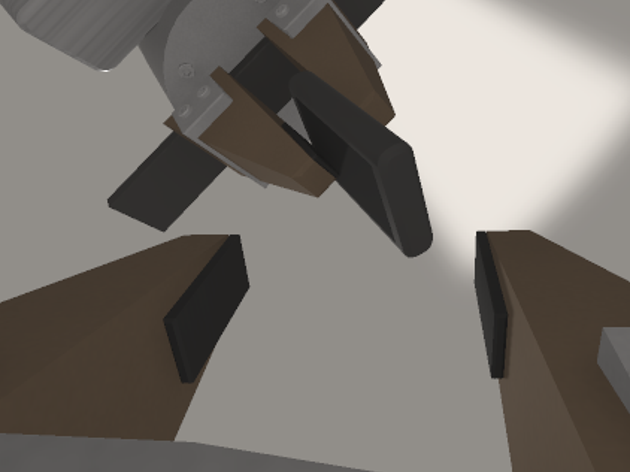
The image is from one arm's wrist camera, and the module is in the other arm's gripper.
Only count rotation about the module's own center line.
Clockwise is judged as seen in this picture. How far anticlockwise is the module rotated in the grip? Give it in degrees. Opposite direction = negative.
-24

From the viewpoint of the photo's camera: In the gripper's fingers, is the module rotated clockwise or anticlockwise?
clockwise
